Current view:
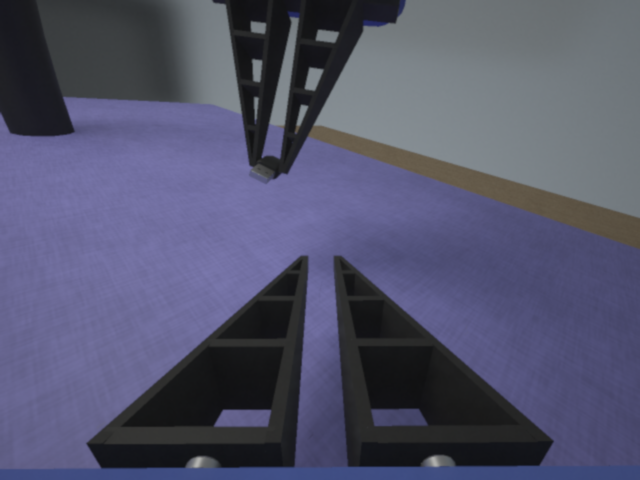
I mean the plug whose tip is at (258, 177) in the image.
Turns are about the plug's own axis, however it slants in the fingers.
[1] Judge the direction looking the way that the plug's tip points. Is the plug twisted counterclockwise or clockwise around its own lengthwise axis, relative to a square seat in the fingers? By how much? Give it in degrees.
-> Counterclockwise, 16°
